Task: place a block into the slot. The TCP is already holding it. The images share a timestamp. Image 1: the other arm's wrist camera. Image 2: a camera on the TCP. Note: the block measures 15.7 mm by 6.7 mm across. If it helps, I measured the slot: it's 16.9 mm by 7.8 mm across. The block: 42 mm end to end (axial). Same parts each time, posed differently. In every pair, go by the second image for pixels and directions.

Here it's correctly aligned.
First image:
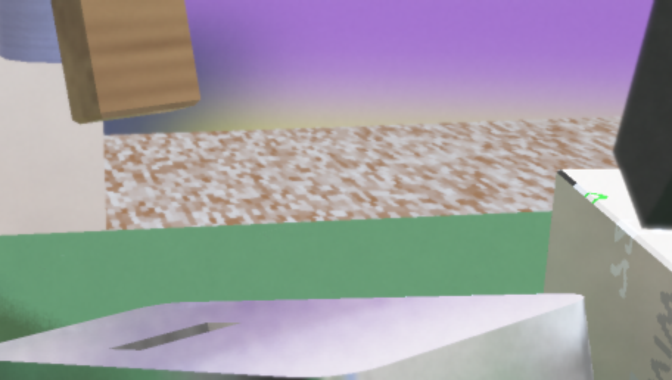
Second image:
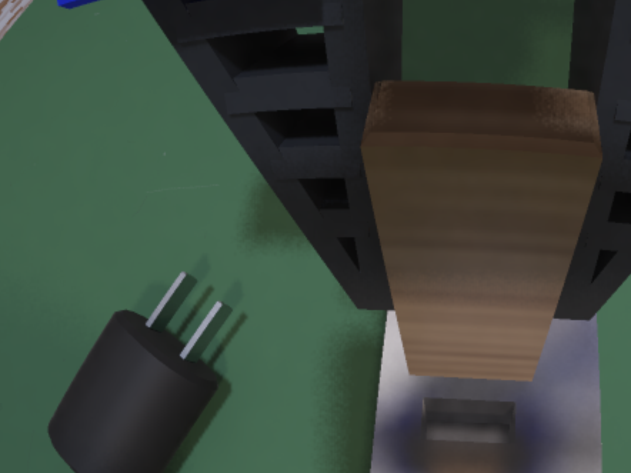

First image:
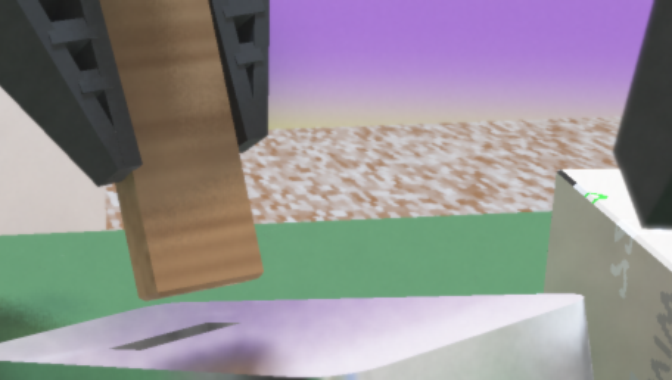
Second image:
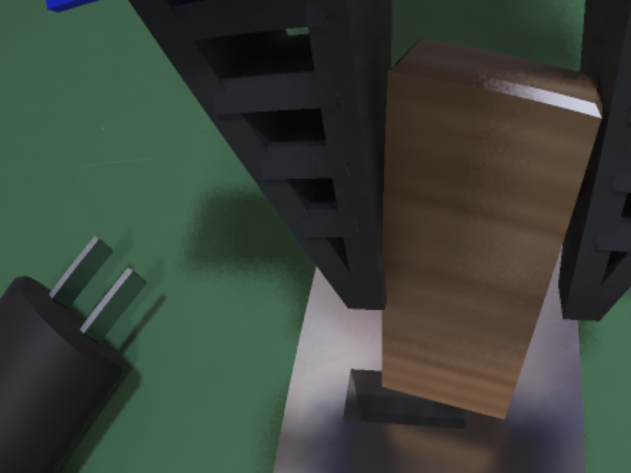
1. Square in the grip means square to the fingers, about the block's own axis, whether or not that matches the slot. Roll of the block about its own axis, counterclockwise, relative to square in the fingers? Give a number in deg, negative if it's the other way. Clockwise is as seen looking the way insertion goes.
-10.8
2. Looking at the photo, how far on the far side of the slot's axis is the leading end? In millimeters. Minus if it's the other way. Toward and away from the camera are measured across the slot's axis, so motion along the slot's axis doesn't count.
-1
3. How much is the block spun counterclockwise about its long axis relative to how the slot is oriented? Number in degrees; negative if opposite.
-11.5
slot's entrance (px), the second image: x=407, y=398
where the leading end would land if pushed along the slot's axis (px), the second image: x=447, y=402
